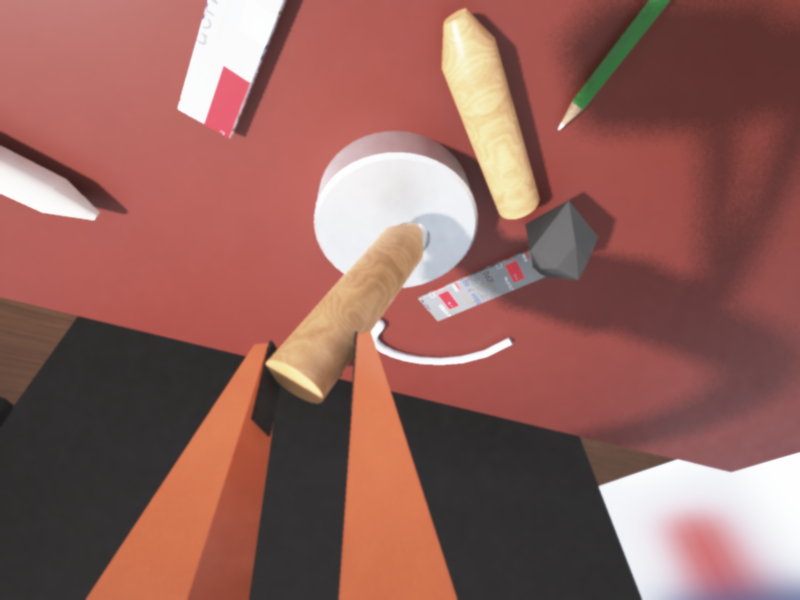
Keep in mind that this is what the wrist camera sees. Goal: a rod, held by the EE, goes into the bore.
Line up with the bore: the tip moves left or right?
left
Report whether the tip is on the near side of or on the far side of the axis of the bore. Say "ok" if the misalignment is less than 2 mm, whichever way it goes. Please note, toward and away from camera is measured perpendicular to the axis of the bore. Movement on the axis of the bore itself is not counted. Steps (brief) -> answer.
Tip at x=414, y=230, bore at x=409, y=239
Gap along the axis ≈ 11.3 mm
Pushed straight in, it lands at x=412, y=218
Its miss has a component of 21.3 px to the near side
Scale that way ≈ 1.49 px/mm
Offset = 21.3 / 1.49 = 14.3 mm
Answer: near side
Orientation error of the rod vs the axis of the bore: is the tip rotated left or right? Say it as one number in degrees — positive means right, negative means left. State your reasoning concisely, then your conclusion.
Tip at x=414, y=230
50 mm back along its center line: x=363, y=294
If it were straight, that would be at x=422, y=303
The difference has a component of 58.0 px left
At about 2.36 px/mm, that's 58.0 / 2.36 = 24.6 mm
Its tail end leans asin(24.6 / 50) = 29° that way, so its tip points right
Answer: 29
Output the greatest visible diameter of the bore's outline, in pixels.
42 px
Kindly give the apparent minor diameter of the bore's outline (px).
34 px
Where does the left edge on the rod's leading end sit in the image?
x=405, y=229
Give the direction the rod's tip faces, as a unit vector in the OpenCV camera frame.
[0.42, -0.67, 0.61]
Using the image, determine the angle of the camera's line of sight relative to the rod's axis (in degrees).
43 degrees
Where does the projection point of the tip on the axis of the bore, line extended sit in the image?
x=410, y=252
